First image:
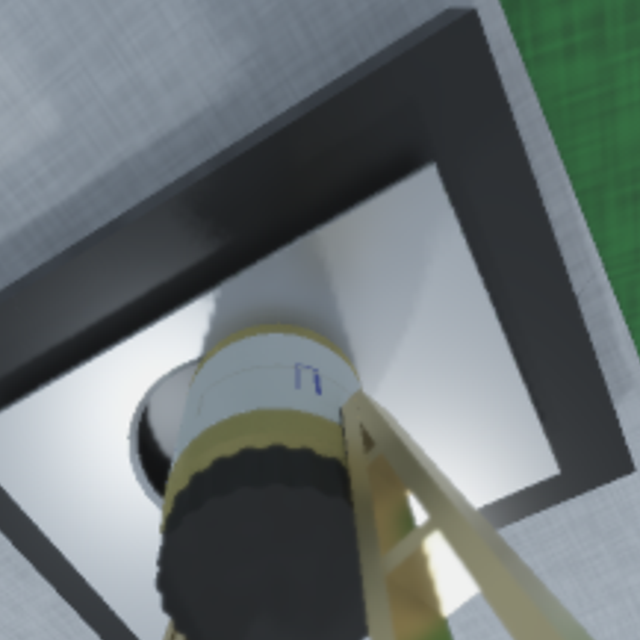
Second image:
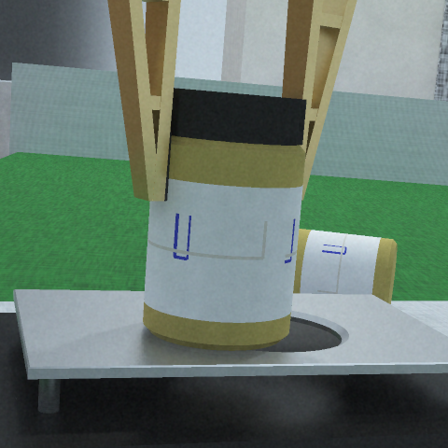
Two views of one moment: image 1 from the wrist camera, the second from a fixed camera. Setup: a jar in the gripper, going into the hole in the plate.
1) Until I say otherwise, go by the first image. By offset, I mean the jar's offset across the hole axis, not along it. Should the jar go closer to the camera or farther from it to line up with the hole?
Farther
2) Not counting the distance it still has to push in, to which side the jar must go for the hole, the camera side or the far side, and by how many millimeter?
To the far side, 13 mm.
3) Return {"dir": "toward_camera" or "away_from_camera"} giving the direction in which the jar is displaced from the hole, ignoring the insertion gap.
{"dir": "toward_camera"}
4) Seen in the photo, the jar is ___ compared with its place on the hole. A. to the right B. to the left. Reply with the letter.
A
